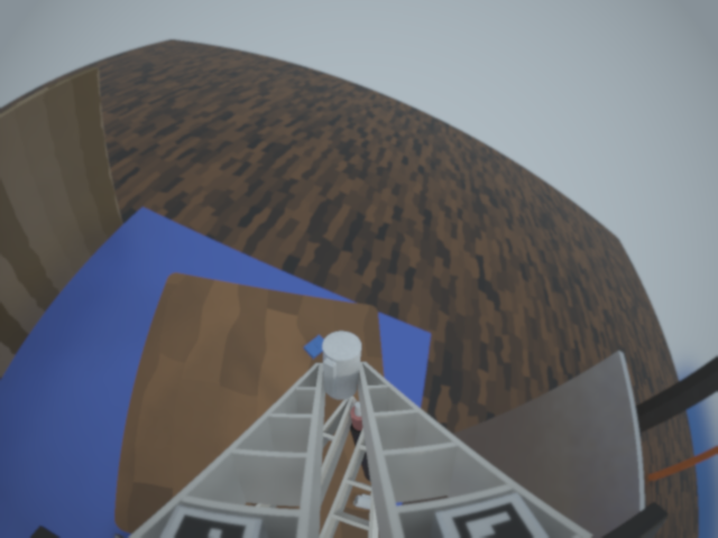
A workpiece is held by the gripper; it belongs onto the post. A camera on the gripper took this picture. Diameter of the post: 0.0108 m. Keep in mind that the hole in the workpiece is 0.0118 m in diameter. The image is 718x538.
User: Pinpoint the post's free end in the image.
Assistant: [358, 404]
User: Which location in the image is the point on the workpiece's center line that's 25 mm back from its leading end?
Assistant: [341, 350]
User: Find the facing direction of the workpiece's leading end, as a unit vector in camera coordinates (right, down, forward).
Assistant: [-0.06, 0.81, 0.58]
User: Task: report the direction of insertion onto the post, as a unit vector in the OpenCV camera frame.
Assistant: [0.10, 0.81, 0.58]
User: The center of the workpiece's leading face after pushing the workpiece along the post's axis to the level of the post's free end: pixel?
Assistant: [347, 409]
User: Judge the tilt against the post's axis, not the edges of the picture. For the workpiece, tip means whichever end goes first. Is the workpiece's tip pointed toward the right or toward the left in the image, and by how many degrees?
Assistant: Toward the left, 9°
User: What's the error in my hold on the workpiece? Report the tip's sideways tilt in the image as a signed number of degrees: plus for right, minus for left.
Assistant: -9°
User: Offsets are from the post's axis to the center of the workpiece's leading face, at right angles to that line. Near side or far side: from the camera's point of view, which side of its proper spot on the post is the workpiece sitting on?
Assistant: Near side
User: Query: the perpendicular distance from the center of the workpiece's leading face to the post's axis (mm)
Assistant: 6 mm
